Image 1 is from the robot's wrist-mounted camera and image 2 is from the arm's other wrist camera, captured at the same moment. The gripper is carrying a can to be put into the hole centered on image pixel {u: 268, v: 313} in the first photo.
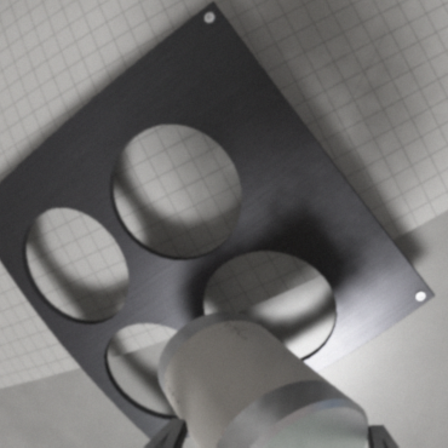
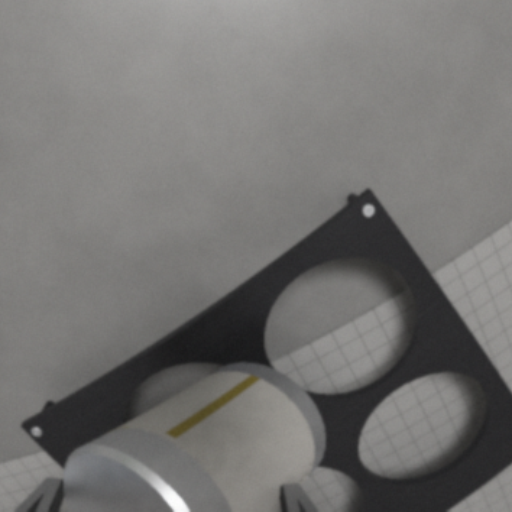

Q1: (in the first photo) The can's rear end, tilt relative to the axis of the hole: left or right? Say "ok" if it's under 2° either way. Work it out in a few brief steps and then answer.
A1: Leading end at (214, 361)
50 mm back along its center line: (273, 428)
If it were straight, that would be at (187, 432)
The difference has a component of 81.4 px right
At about 2.9 px/mm, that's 81.4 / 2.9 = 28.1 mm
Its rear end leans asin(28.1 / 50) = 34° that way, so its leading end points left
So: Right
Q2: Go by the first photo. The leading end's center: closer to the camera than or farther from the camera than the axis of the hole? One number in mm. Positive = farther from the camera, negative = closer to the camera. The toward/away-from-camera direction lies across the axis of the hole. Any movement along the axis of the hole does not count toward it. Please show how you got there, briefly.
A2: The first photo: leading end at (214, 361), hole at (268, 313)
The second photo: leading end at (260, 424), hole at (200, 426)
Let g be the gap along the axis, d the offset away from the first photo's camera, and s the offset to the right in the first photo
s ≈ -17.4 mm
In the first photo it looks 26.7 mm out along the axis: 0.46 g + 0.88 d + 0.08 s = 26.7
In the second photo it looks -1.1 mm out along the axis: 0.57 g - 0.8 d - 0.19 s = -1.1
Solving: g = 21.4 mm, d = 20.7 mm
So: +20.7
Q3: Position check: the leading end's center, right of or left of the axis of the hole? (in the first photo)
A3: Left
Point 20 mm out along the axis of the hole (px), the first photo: (264, 334)
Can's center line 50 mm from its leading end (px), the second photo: (175, 492)
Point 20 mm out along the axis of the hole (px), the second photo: (199, 454)
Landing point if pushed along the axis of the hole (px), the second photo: (256, 395)
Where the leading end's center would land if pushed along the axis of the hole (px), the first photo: (222, 338)
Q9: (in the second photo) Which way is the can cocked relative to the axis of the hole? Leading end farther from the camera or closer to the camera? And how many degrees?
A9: Farther, 5°
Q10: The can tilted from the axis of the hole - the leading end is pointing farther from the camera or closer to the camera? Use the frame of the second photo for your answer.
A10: Farther
